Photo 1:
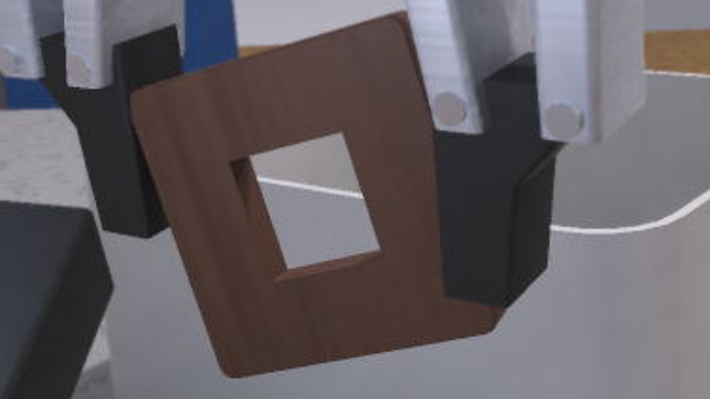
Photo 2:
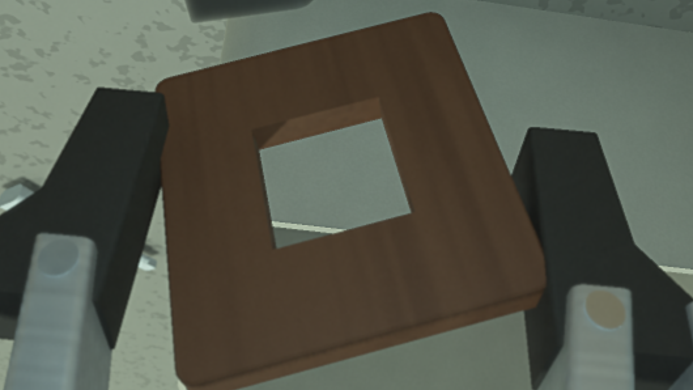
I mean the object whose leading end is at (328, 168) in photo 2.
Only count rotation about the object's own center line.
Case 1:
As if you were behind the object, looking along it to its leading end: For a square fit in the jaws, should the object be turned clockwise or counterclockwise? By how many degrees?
Counterclockwise, 17 degrees

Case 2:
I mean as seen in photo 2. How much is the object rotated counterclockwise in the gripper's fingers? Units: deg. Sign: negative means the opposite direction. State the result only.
+17
